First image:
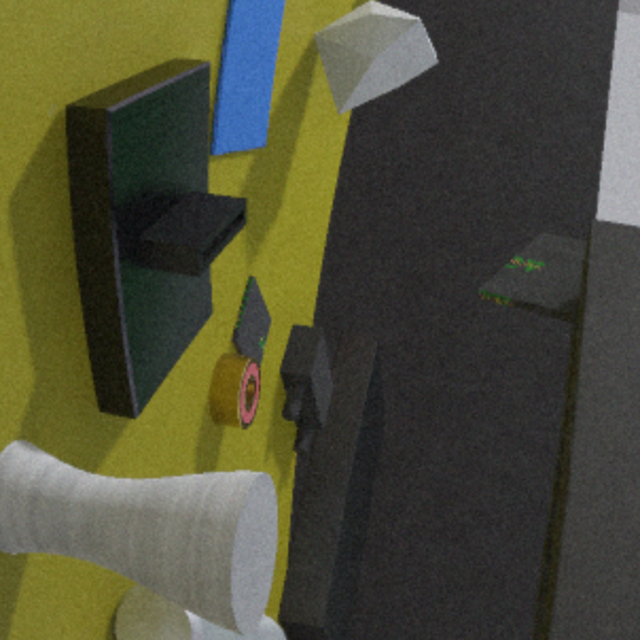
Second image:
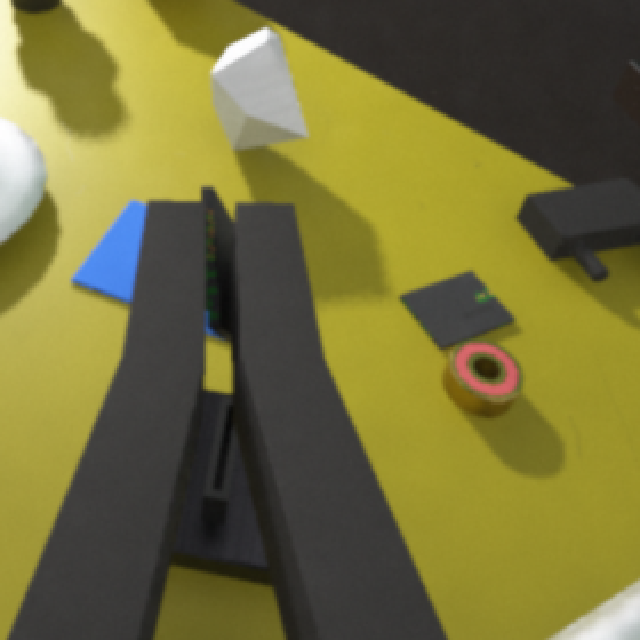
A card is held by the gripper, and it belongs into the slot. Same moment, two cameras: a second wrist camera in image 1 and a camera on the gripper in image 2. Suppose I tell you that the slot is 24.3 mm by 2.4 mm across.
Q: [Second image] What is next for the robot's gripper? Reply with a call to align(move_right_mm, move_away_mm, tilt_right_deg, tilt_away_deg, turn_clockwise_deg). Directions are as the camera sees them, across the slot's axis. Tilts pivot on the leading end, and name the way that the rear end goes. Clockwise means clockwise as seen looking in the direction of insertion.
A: align(1.6, -1.2, 9, 31, 11)
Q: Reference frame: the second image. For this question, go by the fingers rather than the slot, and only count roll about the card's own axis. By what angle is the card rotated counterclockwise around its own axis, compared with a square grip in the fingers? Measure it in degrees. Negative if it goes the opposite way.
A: 3
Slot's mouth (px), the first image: (224, 234)
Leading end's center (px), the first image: (511, 263)
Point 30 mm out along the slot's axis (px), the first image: (359, 253)
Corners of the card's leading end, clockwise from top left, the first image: (478, 289), (541, 232), (542, 240), (479, 298)
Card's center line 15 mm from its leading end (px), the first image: (576, 278)
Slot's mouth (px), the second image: (225, 445)
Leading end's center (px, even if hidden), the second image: (237, 288)
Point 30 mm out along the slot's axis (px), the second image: (233, 380)
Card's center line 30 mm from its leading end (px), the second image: (211, 257)
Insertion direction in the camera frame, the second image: [-0.05, 0.74, 0.67]
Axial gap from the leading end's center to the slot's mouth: 62 mm
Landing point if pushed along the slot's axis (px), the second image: (219, 440)
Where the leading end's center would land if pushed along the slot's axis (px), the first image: (225, 225)
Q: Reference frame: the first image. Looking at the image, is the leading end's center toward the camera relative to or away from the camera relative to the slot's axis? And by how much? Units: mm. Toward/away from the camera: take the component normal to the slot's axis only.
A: 0 mm
